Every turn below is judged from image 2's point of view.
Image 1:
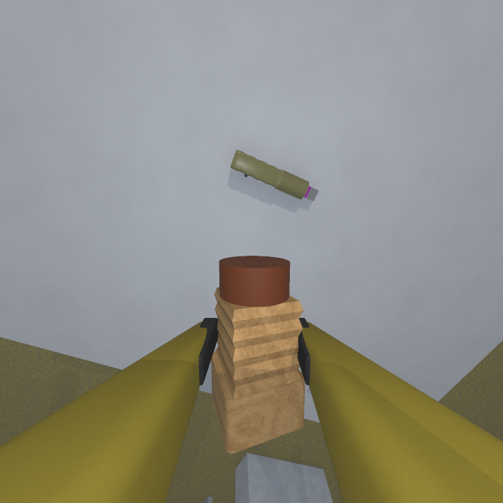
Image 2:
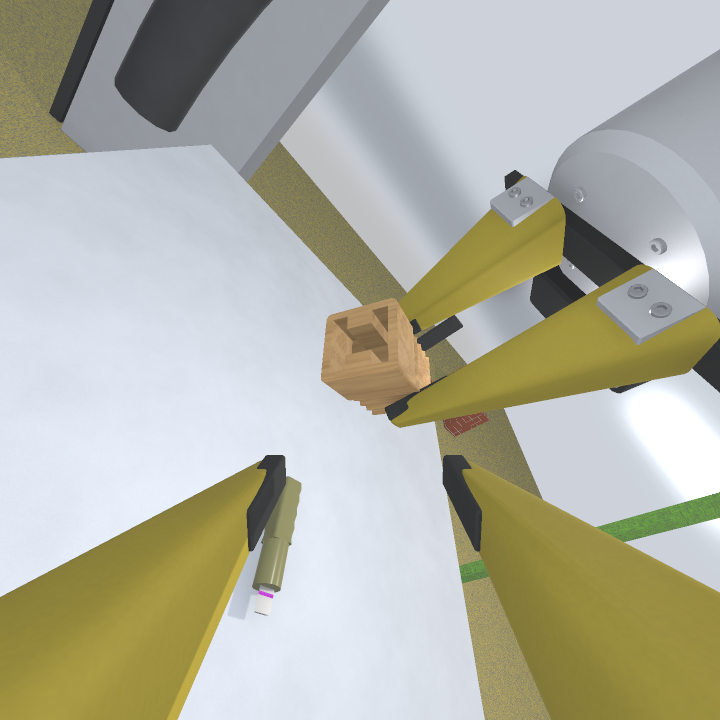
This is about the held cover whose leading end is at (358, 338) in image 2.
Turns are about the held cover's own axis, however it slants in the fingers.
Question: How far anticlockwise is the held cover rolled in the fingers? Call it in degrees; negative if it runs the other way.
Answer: -21
